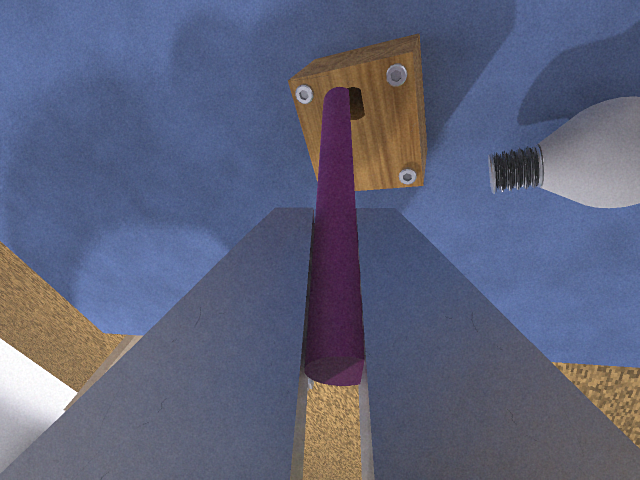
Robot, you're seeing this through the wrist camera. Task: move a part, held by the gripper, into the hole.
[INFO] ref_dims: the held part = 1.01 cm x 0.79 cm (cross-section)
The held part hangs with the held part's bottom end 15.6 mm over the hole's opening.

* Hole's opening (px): (353, 104)
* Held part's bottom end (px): (339, 103)
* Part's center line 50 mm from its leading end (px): (339, 206)
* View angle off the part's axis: 24°
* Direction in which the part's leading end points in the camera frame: [0.04, -0.72, 0.69]
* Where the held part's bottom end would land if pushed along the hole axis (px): (349, 88)
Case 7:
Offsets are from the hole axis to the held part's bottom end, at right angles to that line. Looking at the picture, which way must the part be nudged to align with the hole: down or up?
Down
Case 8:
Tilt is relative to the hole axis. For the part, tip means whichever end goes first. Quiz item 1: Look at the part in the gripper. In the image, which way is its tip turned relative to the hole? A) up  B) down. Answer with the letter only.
A
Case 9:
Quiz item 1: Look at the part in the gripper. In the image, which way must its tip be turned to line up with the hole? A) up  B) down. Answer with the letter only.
B
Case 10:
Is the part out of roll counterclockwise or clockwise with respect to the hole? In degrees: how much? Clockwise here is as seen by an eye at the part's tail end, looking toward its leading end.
Clockwise, 15°
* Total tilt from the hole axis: 15°
